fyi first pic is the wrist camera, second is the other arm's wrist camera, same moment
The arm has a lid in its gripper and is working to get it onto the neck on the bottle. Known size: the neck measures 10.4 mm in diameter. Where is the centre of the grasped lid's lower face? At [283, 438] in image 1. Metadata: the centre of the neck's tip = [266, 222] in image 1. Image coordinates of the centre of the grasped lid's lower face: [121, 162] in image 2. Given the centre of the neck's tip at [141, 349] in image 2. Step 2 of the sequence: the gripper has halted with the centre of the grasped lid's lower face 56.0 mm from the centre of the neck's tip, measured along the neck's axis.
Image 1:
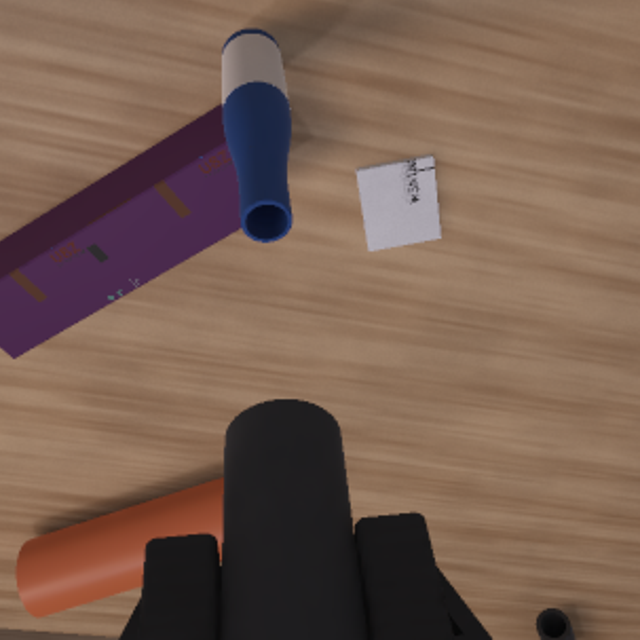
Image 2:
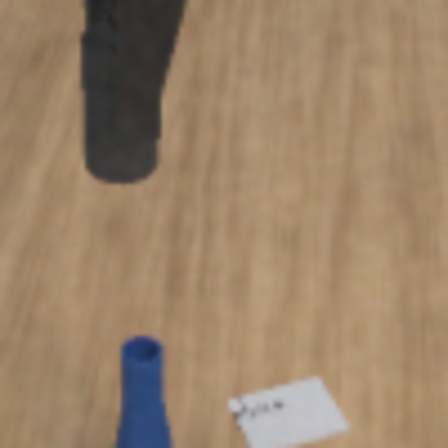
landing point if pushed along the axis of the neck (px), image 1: [262, 205]
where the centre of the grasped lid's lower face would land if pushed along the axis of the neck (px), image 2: [126, 353]
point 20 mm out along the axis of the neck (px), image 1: [272, 288]
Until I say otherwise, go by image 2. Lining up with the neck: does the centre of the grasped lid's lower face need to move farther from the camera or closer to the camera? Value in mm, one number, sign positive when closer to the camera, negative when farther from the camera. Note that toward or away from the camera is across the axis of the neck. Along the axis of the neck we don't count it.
-1
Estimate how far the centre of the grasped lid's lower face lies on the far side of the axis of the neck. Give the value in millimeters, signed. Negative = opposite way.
-1
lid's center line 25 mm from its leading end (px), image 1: [293, 623]
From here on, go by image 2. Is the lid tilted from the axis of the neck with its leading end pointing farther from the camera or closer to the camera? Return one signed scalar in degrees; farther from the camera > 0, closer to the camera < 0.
2
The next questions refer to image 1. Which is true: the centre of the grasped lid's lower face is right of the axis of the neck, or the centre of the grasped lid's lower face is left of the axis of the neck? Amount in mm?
left, 1 mm
